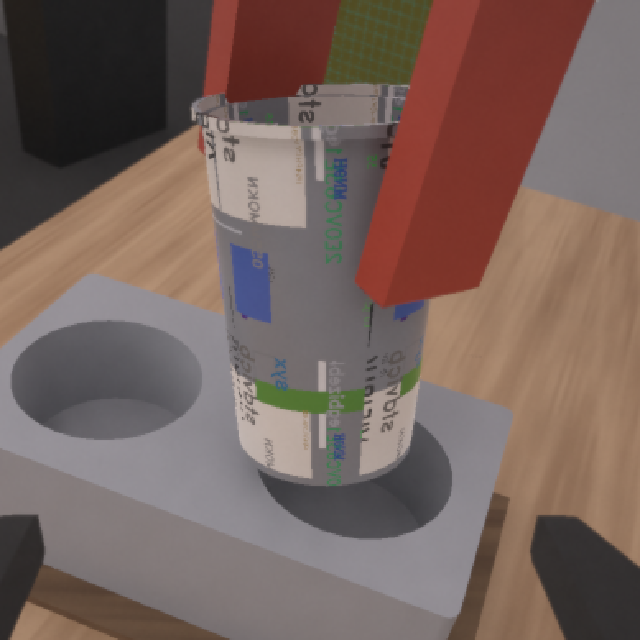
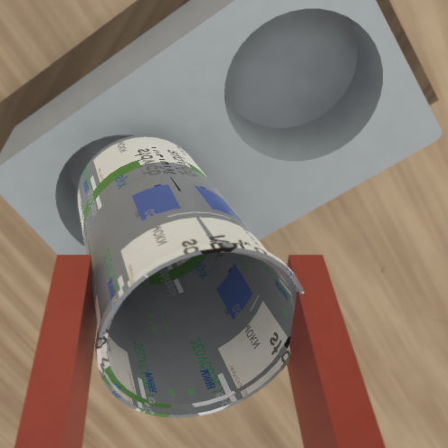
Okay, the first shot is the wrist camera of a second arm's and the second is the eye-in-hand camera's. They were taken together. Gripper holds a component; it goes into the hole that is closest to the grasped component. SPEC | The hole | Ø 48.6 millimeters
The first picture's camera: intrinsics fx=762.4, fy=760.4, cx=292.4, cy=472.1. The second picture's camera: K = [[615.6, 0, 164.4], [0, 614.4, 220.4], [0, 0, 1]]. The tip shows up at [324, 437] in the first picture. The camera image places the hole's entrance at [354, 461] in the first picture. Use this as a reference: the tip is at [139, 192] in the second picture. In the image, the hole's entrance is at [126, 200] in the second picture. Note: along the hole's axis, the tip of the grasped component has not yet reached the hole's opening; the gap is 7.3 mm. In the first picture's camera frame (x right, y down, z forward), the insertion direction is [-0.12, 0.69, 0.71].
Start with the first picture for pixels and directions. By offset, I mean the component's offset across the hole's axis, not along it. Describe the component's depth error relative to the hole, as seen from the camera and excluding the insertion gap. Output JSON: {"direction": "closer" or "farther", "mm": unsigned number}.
{"direction": "closer", "mm": 1.8}
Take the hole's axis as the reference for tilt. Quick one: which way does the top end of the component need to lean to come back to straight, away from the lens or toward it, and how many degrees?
Toward the lens, 10°
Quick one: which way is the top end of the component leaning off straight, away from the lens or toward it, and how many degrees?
Away from the lens, 10°
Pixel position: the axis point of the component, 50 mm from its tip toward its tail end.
[326, 224]
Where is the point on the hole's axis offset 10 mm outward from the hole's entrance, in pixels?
[362, 431]
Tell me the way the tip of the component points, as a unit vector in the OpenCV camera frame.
[0.01, 0.83, 0.56]
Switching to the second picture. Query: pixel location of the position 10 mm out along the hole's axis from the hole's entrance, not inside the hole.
[125, 215]
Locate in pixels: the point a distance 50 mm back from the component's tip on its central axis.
[179, 282]
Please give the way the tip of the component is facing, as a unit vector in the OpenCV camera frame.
[-0.24, -0.50, 0.83]
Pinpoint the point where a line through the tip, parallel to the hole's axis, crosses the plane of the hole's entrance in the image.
[140, 182]
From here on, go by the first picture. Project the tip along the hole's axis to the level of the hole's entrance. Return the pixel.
[320, 459]
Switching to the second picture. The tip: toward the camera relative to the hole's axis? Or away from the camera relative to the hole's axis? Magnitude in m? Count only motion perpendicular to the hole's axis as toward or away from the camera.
toward, 0.0076 m
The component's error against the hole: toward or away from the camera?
Toward
